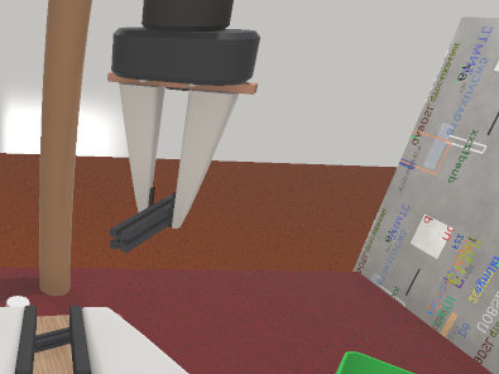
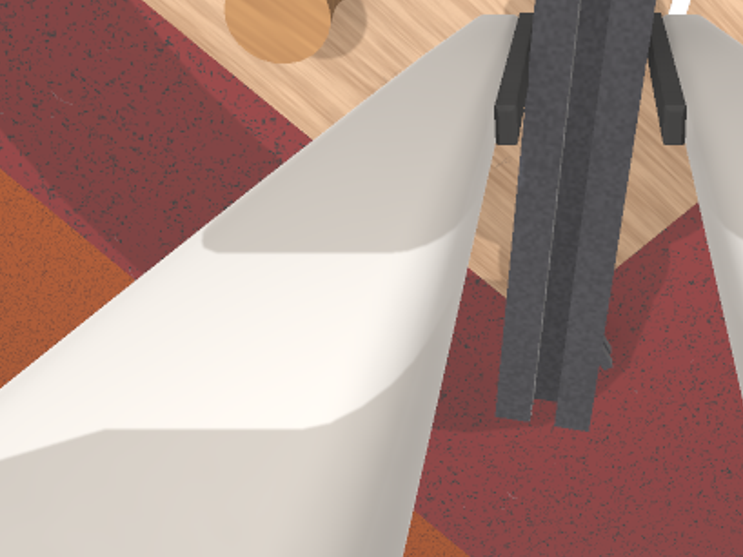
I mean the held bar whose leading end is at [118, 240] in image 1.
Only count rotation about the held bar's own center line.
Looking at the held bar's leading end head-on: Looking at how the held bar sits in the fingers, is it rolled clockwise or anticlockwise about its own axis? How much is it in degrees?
Anticlockwise, 5 degrees
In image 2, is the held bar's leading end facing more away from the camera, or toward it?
Away
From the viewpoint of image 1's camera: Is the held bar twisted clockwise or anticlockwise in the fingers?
Anticlockwise
